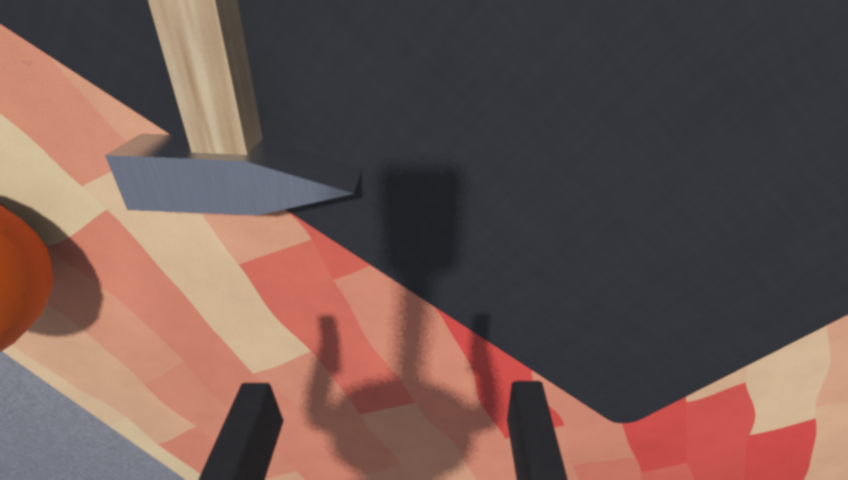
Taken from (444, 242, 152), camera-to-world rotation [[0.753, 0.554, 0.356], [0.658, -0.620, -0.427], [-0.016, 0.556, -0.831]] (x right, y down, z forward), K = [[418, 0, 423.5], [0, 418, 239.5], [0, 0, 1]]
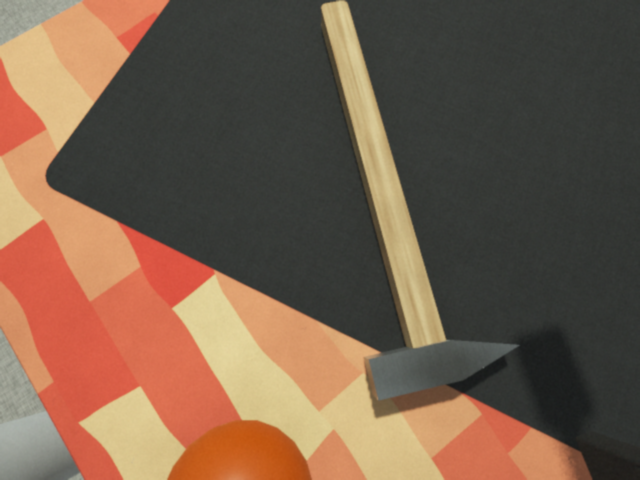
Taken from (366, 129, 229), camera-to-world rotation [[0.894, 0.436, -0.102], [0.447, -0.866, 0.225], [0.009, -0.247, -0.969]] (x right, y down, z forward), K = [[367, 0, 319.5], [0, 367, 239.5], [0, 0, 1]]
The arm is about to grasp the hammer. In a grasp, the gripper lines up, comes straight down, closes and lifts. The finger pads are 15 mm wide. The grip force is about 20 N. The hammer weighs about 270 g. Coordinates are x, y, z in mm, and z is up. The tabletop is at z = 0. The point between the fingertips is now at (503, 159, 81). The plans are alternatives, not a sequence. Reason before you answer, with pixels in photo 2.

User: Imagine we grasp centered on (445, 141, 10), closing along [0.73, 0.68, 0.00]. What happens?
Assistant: Open fingertips: (398, 395) and (503, 362)
Their height above the table: 10 mm
Way in: a finger hits the hammer at (509, 347).
Answer: A finger hits the hammer on the way in.

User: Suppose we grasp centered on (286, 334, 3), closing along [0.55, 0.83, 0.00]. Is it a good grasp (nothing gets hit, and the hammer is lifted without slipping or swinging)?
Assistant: Open fingertips: (306, 47) and (380, 12)
Their height above the table: 3 mm
Way in: clear.
The fingers overlap it by 13 mm from their tips.
Width at the pads: 24 mm
Once gripped, the pads press on it about 10° from head-on.
Weight: about 270 g
Center of mass: (417, 326), 216 mm horizontally from the middle of where it's gripped
That's more twist than the pads can resist.
Answer: No.

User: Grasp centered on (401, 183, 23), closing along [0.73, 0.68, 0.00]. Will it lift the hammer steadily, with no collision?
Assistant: Open fingertips: (360, 288) and (467, 257)
Their height above the table: 23 mm
Way in: clear.
Between the pads: nothing. They close 7 mm short of it.
Answer: No

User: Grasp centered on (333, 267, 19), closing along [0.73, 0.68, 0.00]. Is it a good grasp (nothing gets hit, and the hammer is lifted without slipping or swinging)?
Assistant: Open fingertips: (319, 125) and (413, 101)
Their height above the table: 19 mm
Way in: clear.
Between the pads: nothing. They close 3 mm short of it.
Answer: No

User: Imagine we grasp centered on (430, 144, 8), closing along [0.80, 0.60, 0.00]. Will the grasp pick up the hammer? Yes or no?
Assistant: Open fingertips: (373, 370) and (481, 350)
Their height above the table: 8 mm
Way in: a finger hits the hammer at (378, 390).
Answer: No
